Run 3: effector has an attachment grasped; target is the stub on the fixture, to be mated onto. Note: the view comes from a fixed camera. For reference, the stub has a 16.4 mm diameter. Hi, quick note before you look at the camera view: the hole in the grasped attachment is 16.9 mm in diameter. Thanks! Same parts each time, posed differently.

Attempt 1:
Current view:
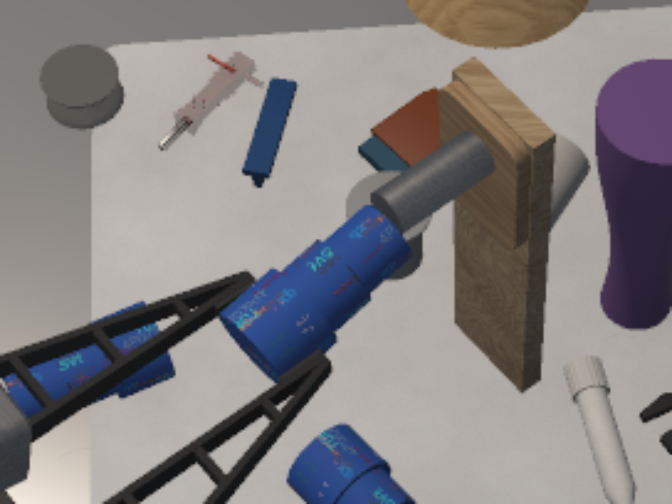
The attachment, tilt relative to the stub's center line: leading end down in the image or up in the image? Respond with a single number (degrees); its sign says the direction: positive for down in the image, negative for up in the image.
-7.2
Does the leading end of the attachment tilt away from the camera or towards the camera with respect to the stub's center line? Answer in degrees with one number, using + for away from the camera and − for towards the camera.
-6.0
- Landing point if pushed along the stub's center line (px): (393, 227)
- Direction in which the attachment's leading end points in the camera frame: [0.72, -0.65, 0.24]

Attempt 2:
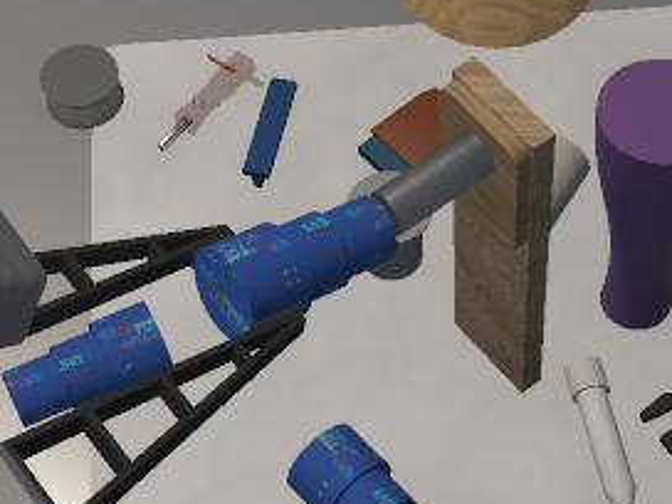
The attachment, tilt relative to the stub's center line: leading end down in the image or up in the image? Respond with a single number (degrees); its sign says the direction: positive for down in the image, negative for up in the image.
8.8
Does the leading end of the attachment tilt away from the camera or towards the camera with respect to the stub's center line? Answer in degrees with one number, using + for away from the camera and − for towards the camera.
12.0
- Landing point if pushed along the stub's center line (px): (389, 218)
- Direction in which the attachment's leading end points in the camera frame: [0.76, -0.37, 0.54]
